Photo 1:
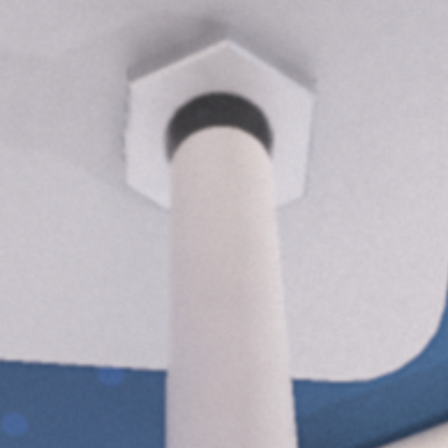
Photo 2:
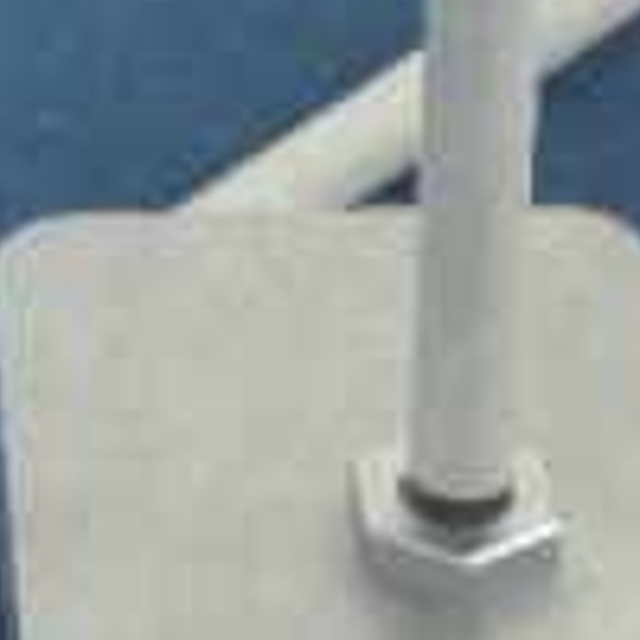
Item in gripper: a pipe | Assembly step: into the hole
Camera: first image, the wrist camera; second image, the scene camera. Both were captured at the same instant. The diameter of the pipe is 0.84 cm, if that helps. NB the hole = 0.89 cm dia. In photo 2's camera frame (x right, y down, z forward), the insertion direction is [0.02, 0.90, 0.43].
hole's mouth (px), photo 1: [218, 143]
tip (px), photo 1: [220, 174]
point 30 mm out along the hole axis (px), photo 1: [225, 315]
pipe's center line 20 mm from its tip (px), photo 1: [225, 288]
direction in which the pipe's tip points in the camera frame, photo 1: [0.00, -0.46, 0.89]
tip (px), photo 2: [462, 467]
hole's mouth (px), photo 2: [455, 491]
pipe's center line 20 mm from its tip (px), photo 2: [471, 253]
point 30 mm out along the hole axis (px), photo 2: [469, 169]
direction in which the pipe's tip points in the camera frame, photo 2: [0.02, 0.90, 0.43]
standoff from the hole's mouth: 3.3 mm
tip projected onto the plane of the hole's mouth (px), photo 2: [460, 501]
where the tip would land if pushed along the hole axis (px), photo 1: [220, 157]
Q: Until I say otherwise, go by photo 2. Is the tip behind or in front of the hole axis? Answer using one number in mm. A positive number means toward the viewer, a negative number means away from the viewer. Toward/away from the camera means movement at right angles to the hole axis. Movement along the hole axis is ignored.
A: 1.3
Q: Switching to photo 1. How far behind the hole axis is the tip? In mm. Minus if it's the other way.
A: 1.3
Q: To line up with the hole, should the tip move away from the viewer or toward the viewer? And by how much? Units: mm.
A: 1.3 mm toward
